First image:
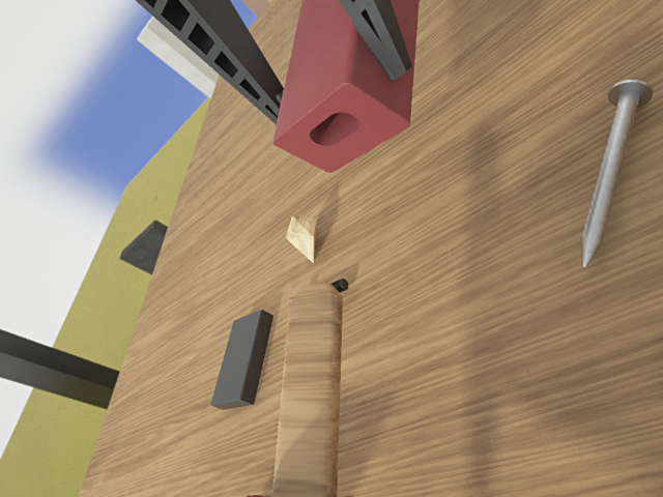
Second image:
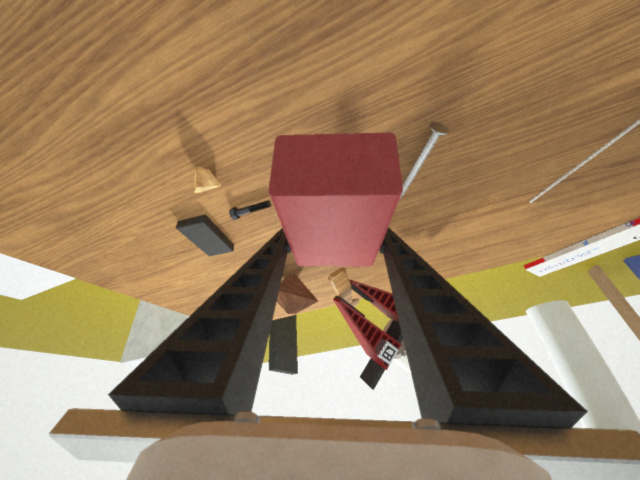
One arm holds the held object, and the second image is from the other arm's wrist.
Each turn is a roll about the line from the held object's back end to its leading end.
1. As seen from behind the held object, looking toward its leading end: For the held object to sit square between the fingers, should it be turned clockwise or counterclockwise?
Clockwise
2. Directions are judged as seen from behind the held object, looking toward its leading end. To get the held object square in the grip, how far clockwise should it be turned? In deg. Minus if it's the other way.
23
